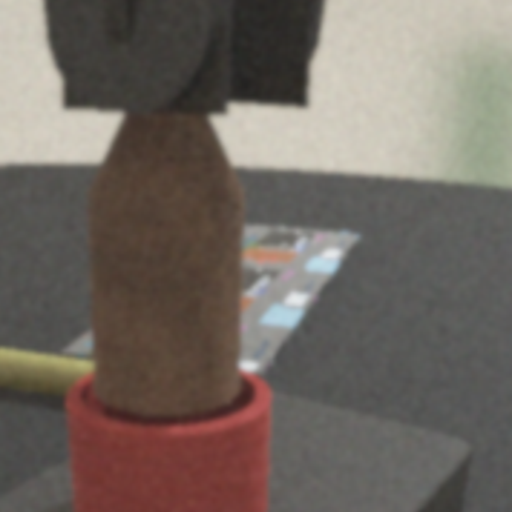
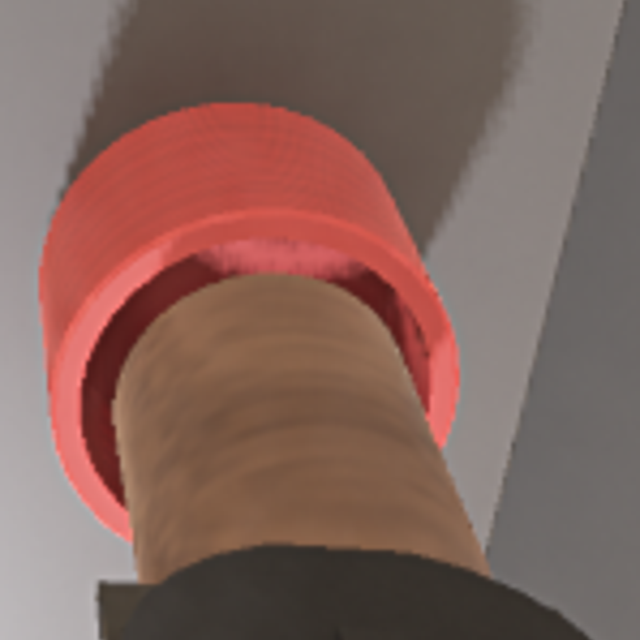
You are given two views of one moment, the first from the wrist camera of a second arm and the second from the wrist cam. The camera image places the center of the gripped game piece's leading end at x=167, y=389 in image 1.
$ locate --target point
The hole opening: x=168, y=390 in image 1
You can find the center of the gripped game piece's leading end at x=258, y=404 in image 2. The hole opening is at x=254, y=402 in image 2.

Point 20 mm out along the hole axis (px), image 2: x=296, y=556
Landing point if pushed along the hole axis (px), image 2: x=258, y=403
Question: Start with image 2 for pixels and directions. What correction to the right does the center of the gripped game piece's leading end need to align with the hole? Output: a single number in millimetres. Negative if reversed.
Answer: -0.3
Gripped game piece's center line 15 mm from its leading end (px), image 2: x=289, y=515
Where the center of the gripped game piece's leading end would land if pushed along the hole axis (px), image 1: x=167, y=390
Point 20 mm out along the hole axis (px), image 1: x=167, y=250
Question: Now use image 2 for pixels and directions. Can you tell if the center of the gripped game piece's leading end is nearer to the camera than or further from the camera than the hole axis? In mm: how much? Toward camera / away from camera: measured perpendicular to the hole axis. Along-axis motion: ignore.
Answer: Further, 0.1 mm
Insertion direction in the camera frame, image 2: [-0.01, -0.56, 0.83]
